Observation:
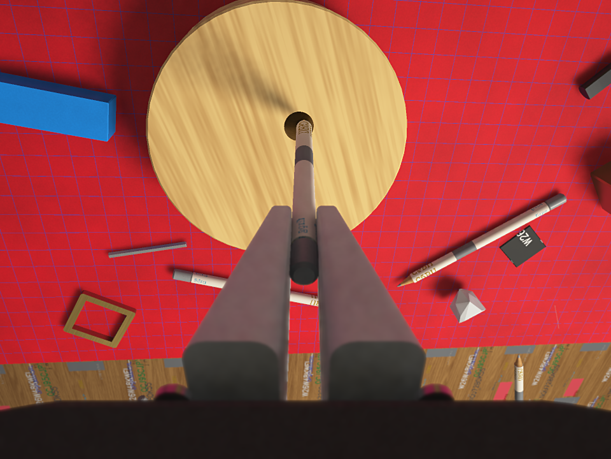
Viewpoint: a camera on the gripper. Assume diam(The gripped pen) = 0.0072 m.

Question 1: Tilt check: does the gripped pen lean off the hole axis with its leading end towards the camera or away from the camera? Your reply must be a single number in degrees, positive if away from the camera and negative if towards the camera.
+2
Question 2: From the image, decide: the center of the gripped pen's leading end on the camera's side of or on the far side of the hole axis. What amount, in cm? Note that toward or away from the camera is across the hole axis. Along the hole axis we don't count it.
Camera's side, 0.33 cm
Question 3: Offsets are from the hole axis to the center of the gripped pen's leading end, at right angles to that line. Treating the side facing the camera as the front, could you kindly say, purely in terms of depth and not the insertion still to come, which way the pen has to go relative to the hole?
Toward the back
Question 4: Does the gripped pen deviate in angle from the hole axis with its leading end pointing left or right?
Right
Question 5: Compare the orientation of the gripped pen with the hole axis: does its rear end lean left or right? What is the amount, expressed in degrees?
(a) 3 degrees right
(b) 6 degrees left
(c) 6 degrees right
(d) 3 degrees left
b
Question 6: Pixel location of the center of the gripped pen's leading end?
(304,120)
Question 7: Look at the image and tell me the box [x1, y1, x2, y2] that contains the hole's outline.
[284, 111, 313, 140]
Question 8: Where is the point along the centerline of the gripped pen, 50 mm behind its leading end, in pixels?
(304,157)
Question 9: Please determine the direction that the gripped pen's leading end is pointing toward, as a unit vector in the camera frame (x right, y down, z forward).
[0.00, -0.52, 0.86]
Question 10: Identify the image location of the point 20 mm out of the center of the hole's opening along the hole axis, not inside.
(303,139)
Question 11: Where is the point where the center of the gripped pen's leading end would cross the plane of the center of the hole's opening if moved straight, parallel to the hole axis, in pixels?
(303,118)
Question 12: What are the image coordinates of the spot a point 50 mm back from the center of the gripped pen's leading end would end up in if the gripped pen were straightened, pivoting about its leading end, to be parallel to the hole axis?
(317,157)
